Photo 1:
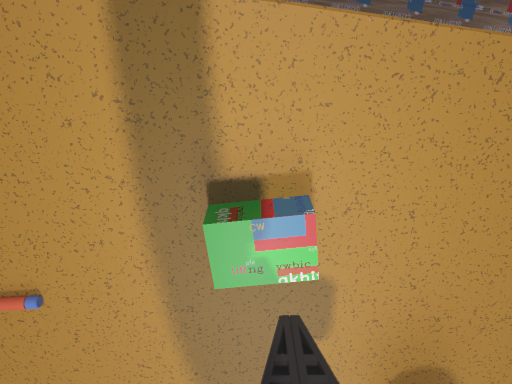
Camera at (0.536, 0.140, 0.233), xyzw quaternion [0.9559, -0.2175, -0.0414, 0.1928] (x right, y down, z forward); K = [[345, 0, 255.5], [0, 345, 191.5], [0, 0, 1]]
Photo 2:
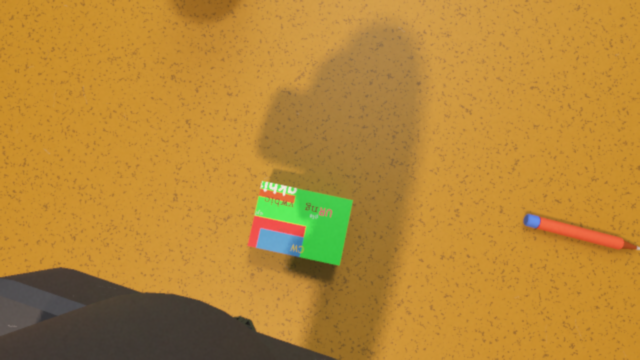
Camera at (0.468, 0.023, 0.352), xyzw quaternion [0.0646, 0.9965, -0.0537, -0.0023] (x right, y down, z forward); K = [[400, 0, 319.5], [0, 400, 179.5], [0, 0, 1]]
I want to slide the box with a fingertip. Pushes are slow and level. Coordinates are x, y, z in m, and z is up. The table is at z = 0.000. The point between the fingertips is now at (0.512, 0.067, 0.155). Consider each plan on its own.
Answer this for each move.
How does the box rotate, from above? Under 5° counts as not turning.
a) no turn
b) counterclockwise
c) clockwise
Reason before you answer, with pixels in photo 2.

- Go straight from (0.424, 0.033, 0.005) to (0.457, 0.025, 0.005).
Center of mass: (301, 222)
Path: (373, 228) to (334, 223)
Looking along the push, its line passes 0.003 m right of the center of mass.
That leaves almost no lever to turn it.
Answer: a

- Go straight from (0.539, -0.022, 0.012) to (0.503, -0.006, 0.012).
Center of mass: (301, 222)
Path: (232, 182) to (276, 194)
Looking along the push, its line passes 0.017 m left of the center of mass.
Pushing on the left turns it clockwise.
Answer: c

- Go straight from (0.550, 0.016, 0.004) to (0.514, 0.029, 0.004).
Center of mass: (301, 222)
Path: (225, 228) to (269, 237)
Looking along the push, its line passes 0.018 m right of the center of mass.
Pushing on the right turns it counterclockwise.
Answer: b
